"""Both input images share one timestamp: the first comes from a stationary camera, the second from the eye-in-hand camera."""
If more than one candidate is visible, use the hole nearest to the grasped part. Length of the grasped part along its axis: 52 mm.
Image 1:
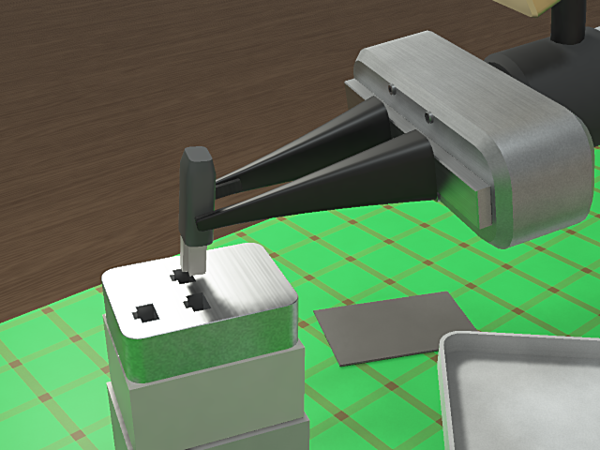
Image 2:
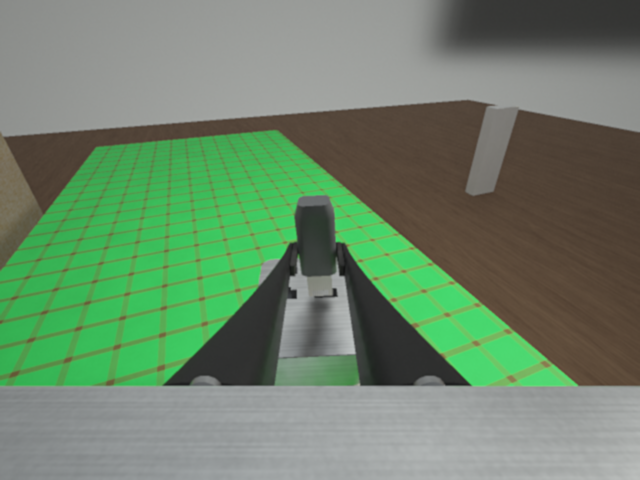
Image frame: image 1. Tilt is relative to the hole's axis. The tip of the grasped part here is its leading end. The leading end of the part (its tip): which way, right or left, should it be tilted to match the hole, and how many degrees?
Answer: Right, 4°
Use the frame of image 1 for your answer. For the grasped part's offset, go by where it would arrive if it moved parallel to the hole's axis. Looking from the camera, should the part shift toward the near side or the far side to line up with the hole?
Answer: Far side
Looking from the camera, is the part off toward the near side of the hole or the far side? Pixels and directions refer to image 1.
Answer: Near side
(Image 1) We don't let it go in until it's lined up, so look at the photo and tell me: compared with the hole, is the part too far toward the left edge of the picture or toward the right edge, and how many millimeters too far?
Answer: Toward the right edge, 4.5 mm
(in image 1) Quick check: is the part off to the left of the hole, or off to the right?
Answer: It's off to the right.
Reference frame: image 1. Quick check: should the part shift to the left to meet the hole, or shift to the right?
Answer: It should shift to the left.
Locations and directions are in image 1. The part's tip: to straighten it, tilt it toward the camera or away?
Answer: Toward, by 2°.
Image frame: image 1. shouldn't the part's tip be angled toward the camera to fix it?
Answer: yes
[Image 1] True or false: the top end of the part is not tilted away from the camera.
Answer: True
